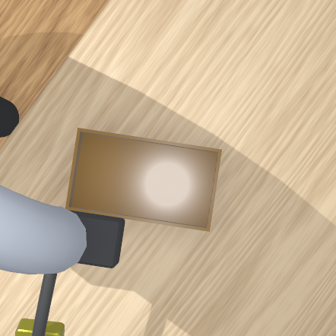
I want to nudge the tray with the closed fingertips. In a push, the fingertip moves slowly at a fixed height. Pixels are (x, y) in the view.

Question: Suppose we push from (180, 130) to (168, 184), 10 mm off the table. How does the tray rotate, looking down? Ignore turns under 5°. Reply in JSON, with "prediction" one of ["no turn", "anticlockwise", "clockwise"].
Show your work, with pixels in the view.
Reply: In the view, it goes mostly down.
The center of mass is at (144, 179).
The push's line passes right of the center of mass.
Pushing down, right of the center of mass, turns it clockwise.
Answer: {"prediction": "clockwise"}
